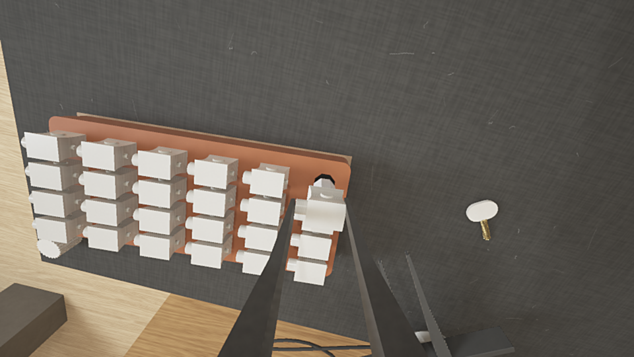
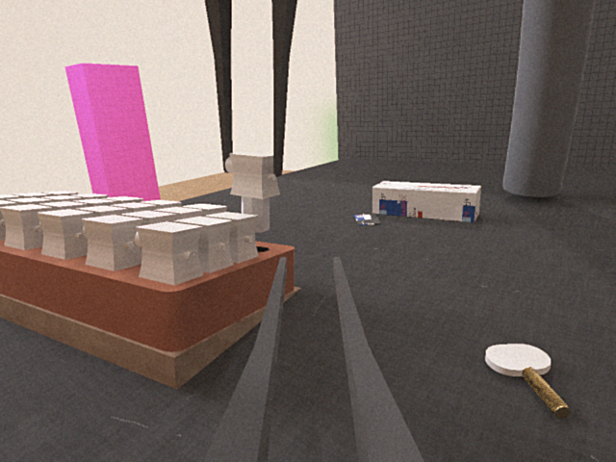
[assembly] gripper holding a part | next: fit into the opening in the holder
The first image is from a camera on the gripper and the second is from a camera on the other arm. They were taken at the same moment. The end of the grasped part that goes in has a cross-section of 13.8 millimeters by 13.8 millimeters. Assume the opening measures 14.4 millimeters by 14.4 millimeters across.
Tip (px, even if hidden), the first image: (323, 188)
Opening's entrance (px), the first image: (324, 184)
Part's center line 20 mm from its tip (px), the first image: (324, 200)
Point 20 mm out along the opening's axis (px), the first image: (323, 192)
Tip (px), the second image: (255, 228)
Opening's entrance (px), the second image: (255, 249)
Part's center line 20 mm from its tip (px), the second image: (255, 191)
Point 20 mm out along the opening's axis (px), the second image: (255, 212)
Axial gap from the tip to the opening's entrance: 11.1 mm
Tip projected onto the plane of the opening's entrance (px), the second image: (255, 249)
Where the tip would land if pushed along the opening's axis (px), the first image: (324, 184)
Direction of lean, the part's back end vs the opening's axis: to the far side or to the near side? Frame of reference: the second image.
Near side
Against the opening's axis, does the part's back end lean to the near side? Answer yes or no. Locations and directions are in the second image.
Yes
